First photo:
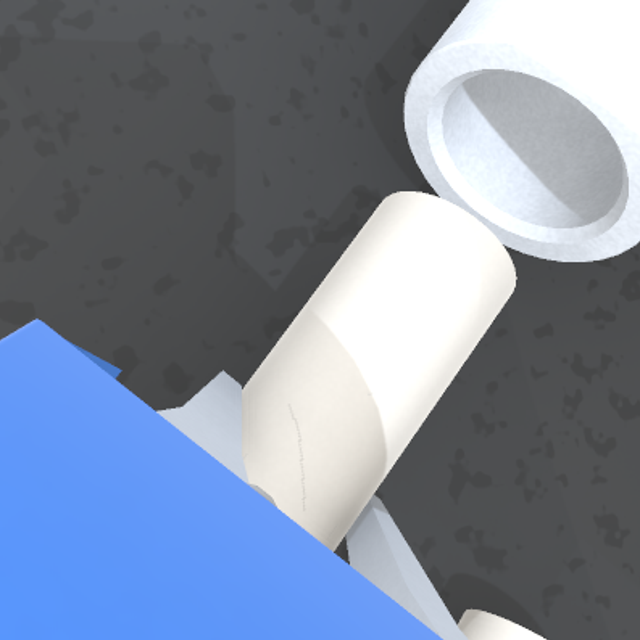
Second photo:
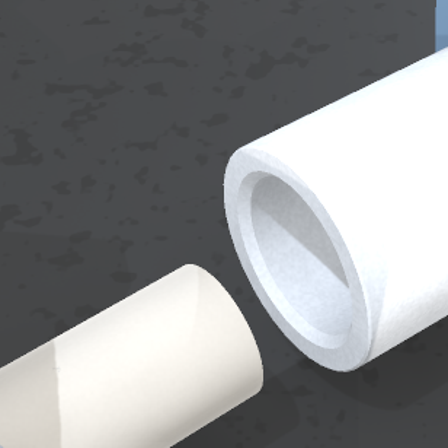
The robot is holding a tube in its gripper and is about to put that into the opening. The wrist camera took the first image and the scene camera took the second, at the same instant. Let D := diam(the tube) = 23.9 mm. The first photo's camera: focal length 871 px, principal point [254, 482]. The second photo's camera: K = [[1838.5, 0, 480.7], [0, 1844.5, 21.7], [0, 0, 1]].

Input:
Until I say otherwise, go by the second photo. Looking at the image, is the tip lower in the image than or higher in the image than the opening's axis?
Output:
Lower

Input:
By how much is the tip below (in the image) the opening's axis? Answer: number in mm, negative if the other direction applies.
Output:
4.2

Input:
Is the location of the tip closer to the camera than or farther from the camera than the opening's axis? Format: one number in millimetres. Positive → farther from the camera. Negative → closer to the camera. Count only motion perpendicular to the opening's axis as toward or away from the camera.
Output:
5.1

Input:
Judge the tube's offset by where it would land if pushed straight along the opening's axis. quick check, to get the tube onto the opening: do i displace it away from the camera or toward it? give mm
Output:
toward the camera, 5.1 mm

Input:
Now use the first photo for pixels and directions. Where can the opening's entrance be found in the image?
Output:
[522, 163]

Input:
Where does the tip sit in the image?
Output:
[444, 250]

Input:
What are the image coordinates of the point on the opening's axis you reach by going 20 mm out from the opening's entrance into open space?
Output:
[450, 264]

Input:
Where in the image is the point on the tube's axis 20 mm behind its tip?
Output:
[371, 353]

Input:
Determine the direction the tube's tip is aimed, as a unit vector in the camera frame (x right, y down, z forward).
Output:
[0.58, -0.80, 0.17]

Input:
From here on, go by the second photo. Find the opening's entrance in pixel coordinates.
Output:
[293, 260]

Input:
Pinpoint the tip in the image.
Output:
[219, 329]

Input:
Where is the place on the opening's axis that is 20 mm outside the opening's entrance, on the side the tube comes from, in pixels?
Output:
[191, 314]

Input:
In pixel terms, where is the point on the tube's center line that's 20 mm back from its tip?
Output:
[115, 391]

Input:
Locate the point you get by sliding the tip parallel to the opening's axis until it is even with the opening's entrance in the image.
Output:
[293, 289]

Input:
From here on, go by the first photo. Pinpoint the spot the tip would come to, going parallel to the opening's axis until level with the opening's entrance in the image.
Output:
[496, 179]

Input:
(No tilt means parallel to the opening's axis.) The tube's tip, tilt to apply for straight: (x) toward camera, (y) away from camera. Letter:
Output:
y

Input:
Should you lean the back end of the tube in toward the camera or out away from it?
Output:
toward
